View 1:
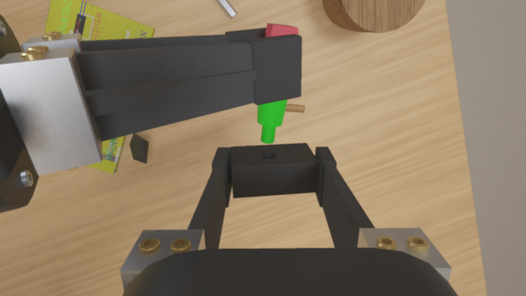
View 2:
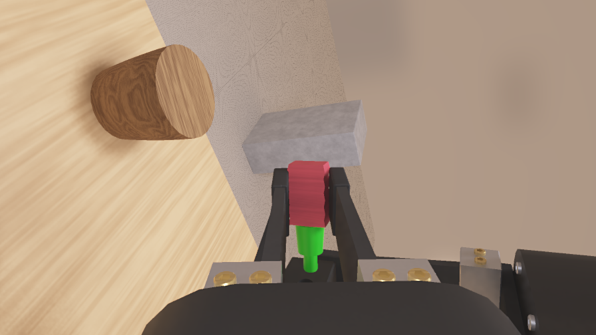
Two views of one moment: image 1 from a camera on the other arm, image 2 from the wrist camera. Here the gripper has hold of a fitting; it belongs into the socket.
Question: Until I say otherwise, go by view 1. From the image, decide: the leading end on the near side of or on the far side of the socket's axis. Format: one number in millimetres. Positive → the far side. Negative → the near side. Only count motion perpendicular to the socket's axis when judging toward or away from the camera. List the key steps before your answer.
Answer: View 1: leading end at (267, 141), socket at (269, 155)
View 2: leading end at (310, 269), socket at (305, 283)
Let g be the gap along the axis, d the offset away from view 1's camera, and s the offset to the right in view 1
s ≈ -0.9 mm
In view 1 it looks 6.5 mm out along the axis: 0.9 g + 0.43 d = 6.5
In view 2 it looks 2.8 mm across the axis (right is positive): -0.9 d + 0.43 s = 2.8
Solving: g = 8.9 mm, d = -3.5 mm
Final answer: -3.5
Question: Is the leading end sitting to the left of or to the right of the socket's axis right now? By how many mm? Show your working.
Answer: Leading end at (267, 141), socket at (269, 155)
Gap along the axis ≈ 8.9 mm
Pushed straight in, it lands at (267, 158)
Its miss has a component of 1.9 px left
Scale that way ≈ 2.09 px/mm
Offset = 1.9 / 2.09 = 0.9 mm
Final answer: 0.9 mm left
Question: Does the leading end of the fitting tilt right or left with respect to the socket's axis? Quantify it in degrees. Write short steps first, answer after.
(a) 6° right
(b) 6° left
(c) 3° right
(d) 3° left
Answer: Leading end at (267, 141)
50 mm back along its center line: (281, 26)
If it were straight, that would be at (268, 26)
The difference has a component of 13.8 px right
At about 2.5 px/mm, that's 13.8 / 2.5 = 5.5 mm
Its back end leans asin(5.5 / 50) = 6° that way, so its leading end points left
Final answer: b
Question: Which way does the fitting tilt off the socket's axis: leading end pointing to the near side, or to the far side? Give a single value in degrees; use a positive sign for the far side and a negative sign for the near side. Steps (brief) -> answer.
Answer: If it were straight, the fitting would be seen about 67° from end-on
It's seen about 68° from end-on
Its back end leans 68 - 67 = 1° to the far side, so its leading end points to the near side
Final answer: -1
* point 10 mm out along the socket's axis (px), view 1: (269, 136)
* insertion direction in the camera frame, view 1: [0.00, 0.91, 0.41]
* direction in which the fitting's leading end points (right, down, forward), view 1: [-0.11, 0.91, 0.39]
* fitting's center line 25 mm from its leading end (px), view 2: (309, 218)
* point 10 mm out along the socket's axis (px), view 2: (304, 265)
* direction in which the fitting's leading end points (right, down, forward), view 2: [0.02, 0.98, 0.19]
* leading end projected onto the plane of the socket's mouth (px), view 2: (311, 286)
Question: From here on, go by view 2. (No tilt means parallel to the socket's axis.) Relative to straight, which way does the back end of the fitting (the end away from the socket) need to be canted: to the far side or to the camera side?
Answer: Camera side
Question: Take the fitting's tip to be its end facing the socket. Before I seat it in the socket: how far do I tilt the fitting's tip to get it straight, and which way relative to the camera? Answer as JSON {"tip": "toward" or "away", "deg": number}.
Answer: {"tip": "away", "deg": 6}
